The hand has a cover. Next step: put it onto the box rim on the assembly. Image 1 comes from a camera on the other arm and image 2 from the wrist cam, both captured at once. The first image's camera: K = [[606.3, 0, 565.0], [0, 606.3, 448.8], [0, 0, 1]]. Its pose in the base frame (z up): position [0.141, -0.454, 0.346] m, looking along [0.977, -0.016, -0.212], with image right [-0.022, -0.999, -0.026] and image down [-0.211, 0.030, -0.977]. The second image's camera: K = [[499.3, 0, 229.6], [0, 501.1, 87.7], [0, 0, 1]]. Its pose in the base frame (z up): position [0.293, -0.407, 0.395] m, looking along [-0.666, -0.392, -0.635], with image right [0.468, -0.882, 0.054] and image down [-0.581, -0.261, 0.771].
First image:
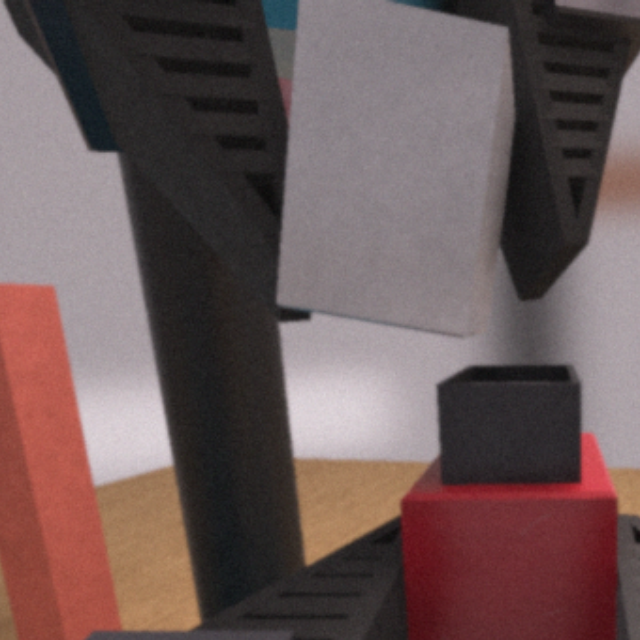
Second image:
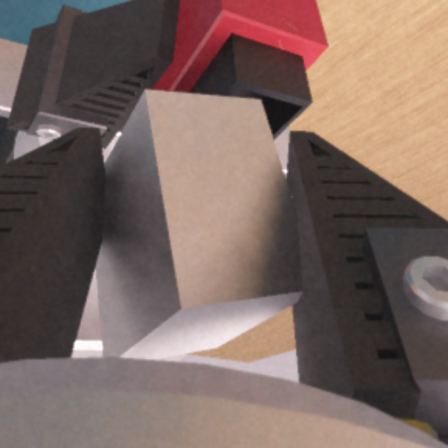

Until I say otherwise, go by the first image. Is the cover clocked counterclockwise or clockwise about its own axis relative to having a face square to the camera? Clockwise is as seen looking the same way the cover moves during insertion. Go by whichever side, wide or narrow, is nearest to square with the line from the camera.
Clockwise
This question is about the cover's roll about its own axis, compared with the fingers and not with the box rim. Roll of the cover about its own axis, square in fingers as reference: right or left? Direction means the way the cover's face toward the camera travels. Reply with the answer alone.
Left
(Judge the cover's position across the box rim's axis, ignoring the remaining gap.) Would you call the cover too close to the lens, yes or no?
No
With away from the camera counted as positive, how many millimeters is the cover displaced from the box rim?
3 mm
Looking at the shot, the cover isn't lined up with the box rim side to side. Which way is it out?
Left
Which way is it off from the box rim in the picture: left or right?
Left
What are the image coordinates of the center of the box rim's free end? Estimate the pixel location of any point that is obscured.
(516, 372)
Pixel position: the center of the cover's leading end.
(403, 321)
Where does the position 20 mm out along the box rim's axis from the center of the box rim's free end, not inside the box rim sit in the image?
(512, 214)
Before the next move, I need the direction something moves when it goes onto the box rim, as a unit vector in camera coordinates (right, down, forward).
[0.01, 0.98, 0.21]
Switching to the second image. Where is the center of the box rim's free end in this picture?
(237, 134)
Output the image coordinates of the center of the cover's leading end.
(168, 147)
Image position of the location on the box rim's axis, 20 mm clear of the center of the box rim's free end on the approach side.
(247, 231)
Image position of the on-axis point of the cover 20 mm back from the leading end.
(189, 260)
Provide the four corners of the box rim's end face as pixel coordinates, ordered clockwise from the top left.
(236, 80), (313, 102), (238, 175), (171, 161)
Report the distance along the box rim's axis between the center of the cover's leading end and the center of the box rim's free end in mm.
7 mm
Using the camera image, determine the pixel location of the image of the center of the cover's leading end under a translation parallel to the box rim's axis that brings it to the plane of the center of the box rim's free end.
(168, 115)
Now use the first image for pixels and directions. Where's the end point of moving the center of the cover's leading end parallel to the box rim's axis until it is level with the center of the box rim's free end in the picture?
(406, 373)
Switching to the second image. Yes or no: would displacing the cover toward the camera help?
No
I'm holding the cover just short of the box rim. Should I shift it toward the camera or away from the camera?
I should shift it away from the camera.
